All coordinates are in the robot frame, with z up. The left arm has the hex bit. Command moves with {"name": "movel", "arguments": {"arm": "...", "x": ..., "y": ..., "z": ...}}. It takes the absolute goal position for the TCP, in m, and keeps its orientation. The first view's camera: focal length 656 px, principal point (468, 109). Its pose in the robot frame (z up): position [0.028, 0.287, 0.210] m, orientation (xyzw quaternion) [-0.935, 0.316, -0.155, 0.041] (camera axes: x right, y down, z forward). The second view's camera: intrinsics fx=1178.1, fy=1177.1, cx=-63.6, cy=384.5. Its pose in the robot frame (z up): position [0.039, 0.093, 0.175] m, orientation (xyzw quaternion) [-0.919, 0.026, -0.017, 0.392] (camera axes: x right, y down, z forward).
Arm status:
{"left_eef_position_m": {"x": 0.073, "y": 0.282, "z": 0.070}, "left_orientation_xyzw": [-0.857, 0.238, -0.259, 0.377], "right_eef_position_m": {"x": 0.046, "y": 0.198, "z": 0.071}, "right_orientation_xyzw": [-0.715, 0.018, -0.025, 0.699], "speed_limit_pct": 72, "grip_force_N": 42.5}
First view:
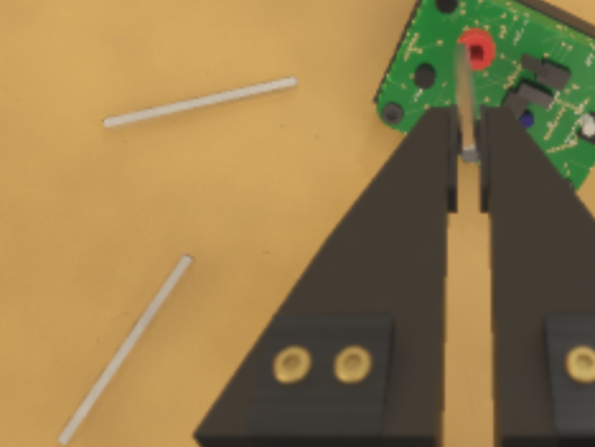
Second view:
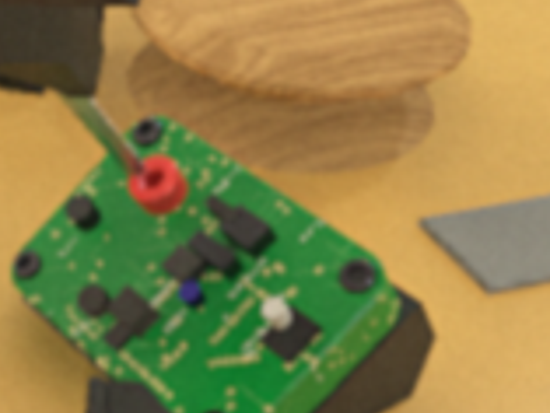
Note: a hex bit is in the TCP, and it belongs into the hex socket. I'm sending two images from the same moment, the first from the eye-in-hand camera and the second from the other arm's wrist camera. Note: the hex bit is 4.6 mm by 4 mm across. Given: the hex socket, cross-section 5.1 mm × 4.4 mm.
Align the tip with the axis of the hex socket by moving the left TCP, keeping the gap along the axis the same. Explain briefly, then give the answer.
Now at {"x": 0.073, "y": 0.282, "z": 0.070}
Move by {"x": 0.003, "y": -0.004, "z": 0.000}
x: 0.073 + 0.003 = 0.076
y: 0.282 - 0.004 = 0.278
z: 0.070 + 0.000 = 0.070
Final answer: {"name": "movel", "arguments": {"arm": "left", "x": 0.076, "y": 0.278, "z": 0.070}}
